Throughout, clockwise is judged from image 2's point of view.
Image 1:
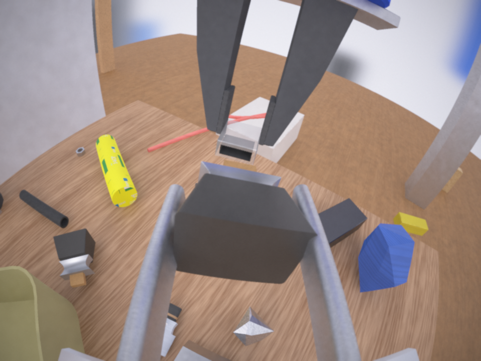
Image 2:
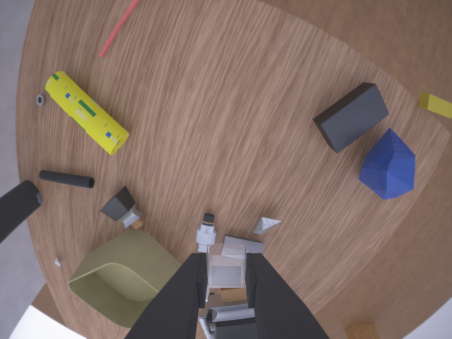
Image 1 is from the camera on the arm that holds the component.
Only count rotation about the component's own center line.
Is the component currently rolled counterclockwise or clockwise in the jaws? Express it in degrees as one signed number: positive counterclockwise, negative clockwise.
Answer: 13.2
